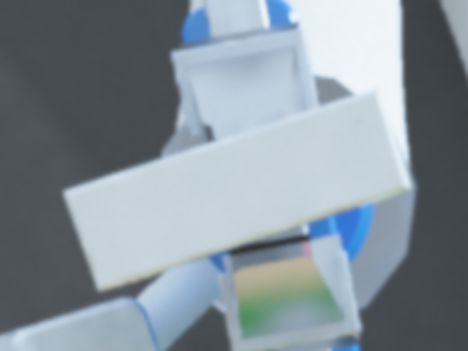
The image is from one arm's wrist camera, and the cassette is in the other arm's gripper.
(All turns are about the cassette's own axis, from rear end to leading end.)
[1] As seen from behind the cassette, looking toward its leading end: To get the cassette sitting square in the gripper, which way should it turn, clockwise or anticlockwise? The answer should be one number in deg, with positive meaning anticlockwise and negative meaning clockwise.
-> 7
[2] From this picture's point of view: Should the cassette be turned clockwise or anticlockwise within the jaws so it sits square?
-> clockwise
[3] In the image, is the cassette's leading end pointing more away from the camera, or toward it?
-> toward
